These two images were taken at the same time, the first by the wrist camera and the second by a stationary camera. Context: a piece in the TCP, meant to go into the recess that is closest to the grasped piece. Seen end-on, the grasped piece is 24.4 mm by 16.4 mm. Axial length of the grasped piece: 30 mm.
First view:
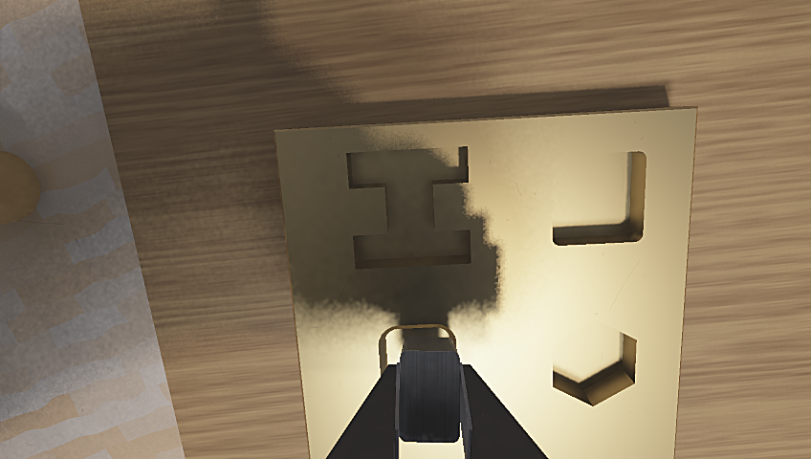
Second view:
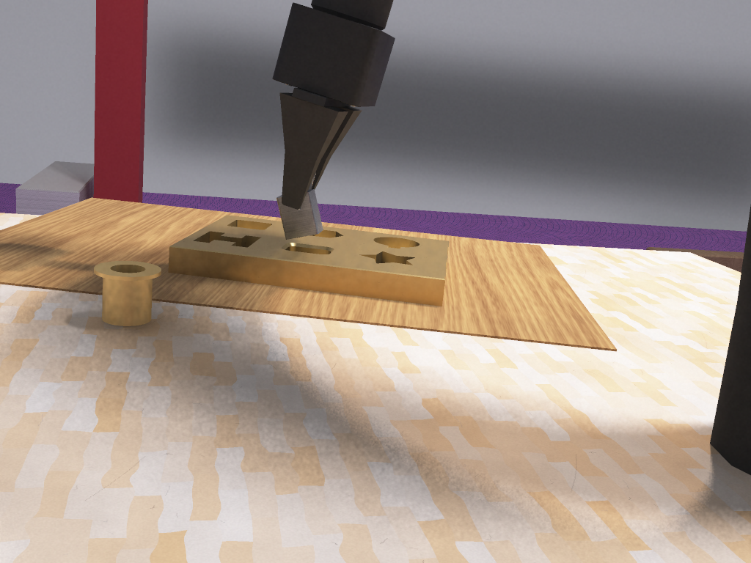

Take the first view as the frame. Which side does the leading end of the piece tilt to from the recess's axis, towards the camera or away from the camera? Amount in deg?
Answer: Away, 17 deg

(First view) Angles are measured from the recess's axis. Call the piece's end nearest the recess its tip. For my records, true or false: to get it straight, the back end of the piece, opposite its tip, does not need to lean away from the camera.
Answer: False

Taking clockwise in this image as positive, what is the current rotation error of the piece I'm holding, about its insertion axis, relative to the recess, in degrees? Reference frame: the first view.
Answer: +3°

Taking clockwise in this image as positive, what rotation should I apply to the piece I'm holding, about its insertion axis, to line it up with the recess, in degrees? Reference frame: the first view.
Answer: -3°

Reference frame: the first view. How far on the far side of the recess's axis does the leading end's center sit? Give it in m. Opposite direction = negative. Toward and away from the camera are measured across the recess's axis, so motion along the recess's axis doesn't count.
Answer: -0.0037

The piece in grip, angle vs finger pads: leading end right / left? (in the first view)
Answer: Right
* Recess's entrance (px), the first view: [418, 371]
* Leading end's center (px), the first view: [428, 374]
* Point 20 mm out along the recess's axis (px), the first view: [419, 403]
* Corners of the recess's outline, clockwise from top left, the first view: [383, 331], [450, 328], [453, 410], [388, 413]
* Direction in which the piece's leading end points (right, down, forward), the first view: [0.03, 0.08, 1.00]
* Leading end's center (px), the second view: [304, 234]
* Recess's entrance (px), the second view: [308, 248]
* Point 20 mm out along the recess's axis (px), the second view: [310, 220]
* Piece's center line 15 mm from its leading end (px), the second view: [300, 213]
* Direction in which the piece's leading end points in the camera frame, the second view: [0.20, 0.96, 0.21]
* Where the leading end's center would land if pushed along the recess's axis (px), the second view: [303, 247]
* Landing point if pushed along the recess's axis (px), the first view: [427, 361]
